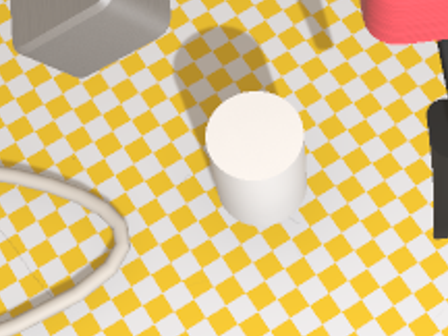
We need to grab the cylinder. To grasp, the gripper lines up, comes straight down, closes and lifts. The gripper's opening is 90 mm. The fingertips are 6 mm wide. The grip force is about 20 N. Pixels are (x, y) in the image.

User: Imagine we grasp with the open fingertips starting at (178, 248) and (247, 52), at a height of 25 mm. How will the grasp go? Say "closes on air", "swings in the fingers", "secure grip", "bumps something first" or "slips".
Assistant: slips
